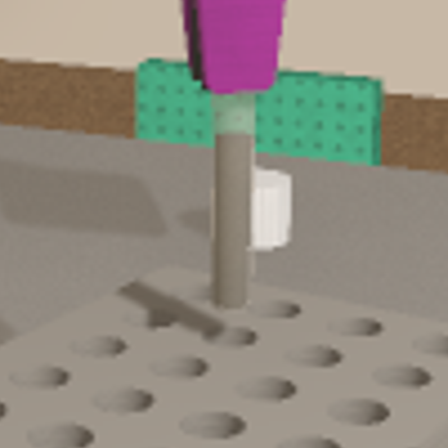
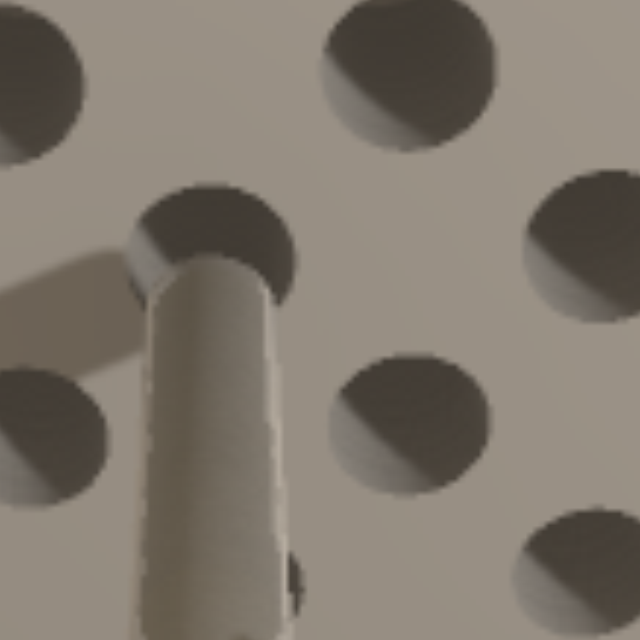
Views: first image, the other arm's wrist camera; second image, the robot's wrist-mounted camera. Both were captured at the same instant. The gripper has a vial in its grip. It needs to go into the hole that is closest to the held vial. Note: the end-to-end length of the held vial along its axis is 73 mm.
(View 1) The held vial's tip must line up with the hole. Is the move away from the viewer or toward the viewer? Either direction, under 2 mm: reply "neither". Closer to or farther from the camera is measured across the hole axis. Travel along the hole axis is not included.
neither
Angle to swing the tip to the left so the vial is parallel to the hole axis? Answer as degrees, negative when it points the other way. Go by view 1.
0
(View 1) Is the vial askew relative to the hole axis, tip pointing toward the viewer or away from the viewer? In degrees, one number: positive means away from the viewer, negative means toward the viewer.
0
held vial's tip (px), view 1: [230, 306]
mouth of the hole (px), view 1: [229, 336]
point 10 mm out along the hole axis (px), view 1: [230, 296]
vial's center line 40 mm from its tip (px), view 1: [233, 139]
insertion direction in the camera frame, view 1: [0.03, 0.97, 0.26]
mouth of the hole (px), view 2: [210, 262]
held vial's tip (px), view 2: [210, 306]
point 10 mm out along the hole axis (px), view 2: [210, 322]
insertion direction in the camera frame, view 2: [0.00, -0.43, 0.90]
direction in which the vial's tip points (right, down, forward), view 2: [0.00, -0.43, 0.90]
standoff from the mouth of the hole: 7.5 mm
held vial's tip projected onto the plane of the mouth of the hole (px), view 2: [210, 262]
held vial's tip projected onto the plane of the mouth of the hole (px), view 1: [229, 336]
